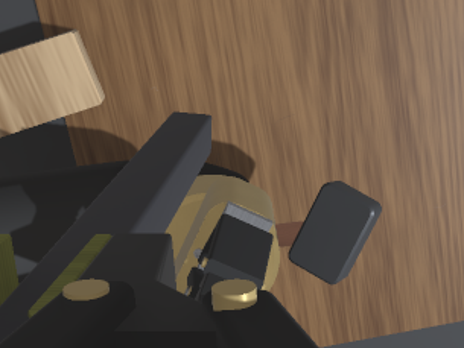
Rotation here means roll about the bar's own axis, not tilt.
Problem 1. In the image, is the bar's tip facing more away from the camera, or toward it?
Away
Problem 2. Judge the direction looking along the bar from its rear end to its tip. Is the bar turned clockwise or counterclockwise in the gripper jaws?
Clockwise
